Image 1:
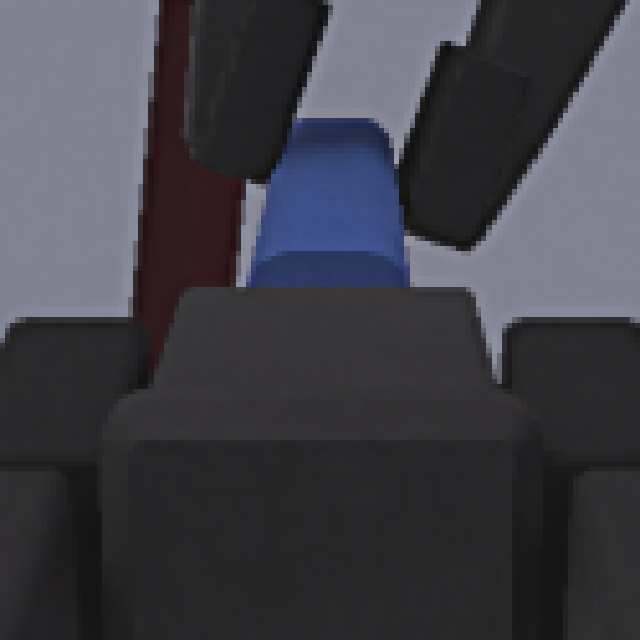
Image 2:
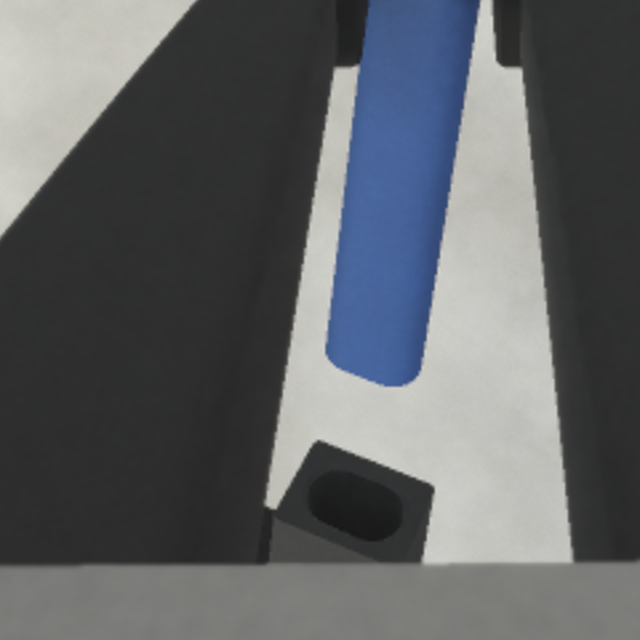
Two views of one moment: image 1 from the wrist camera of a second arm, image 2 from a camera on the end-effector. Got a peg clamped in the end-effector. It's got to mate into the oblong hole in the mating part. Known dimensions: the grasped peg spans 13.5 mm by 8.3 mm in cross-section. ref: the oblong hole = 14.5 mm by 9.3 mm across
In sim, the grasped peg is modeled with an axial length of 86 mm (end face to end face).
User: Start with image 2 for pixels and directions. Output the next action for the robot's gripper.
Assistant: It's lined up and straight, so push it straight in.

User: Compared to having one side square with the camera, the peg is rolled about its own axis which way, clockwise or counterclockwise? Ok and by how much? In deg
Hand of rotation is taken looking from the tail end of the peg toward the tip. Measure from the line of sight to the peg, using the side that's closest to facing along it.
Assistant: 17° clockwise

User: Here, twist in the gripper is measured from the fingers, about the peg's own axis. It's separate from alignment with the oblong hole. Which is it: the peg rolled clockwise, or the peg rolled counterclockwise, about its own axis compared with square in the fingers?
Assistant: clockwise
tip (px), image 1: (328, 302)
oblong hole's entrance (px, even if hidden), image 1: (328, 392)
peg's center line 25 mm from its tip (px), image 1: (330, 245)
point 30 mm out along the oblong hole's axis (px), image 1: (331, 301)
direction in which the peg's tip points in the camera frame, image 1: [0.00, 0.20, -0.98]
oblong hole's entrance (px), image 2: (356, 501)
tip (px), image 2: (373, 356)
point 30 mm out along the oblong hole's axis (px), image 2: (377, 344)
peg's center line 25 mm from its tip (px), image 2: (394, 208)
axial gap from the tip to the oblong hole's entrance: 28.1 mm
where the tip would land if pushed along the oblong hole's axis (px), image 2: (353, 502)
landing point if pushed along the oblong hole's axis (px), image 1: (324, 387)

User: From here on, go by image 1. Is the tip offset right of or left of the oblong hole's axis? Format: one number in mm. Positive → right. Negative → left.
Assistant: -0.3
